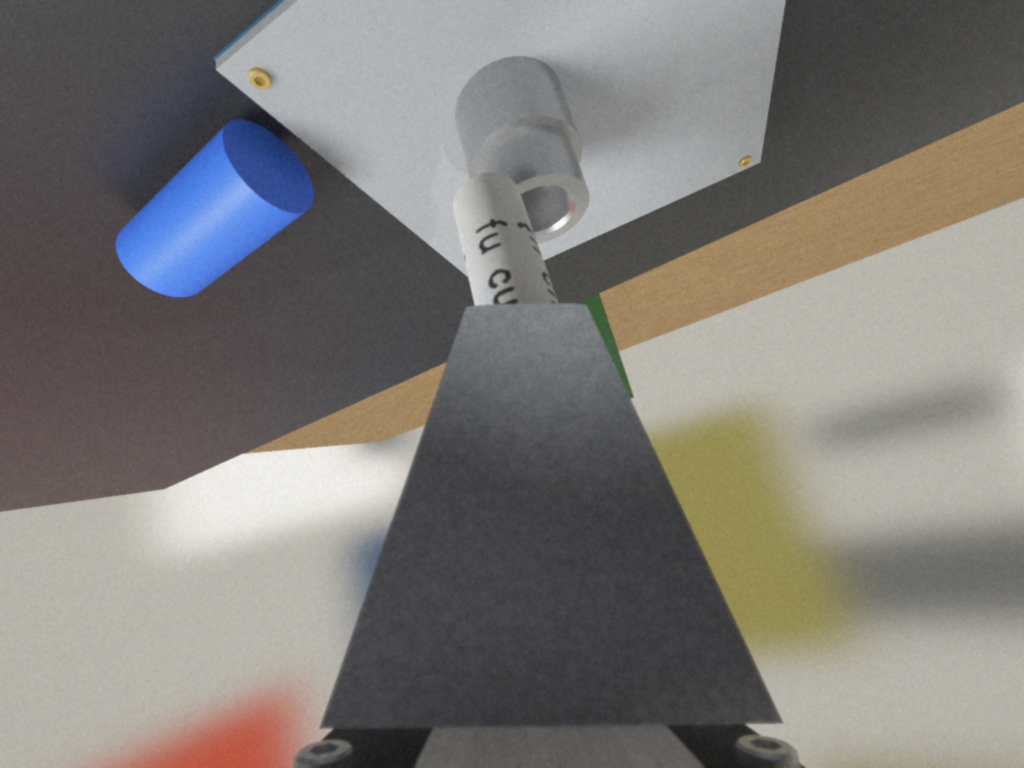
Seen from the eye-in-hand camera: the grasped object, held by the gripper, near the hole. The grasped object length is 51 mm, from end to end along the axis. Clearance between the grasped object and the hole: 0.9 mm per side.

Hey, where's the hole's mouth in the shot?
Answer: (539,213)
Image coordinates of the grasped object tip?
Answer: (486,202)
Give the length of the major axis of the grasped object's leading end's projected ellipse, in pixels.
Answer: 68 px
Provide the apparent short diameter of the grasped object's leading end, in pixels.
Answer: 58 px
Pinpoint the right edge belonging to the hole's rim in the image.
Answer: (572,202)
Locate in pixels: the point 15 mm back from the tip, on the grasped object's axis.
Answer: (500,252)
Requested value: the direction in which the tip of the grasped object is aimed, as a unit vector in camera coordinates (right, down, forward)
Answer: [-0.21, -0.84, 0.50]
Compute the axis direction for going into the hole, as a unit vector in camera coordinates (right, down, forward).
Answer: [-0.22, -0.93, 0.29]
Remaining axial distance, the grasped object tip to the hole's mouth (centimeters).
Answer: 0.27 cm
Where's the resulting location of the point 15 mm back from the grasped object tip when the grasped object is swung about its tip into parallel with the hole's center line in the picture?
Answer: (502,263)
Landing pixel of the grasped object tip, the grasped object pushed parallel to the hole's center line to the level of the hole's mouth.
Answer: (484,192)
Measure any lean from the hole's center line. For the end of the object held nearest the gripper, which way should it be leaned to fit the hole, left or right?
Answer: left
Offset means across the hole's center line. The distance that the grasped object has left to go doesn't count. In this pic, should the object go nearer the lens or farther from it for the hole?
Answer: Farther
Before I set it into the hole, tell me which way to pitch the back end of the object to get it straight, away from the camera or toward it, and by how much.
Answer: Away from the camera by 13°
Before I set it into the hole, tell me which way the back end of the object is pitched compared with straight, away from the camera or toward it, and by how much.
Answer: Toward the camera by 13°
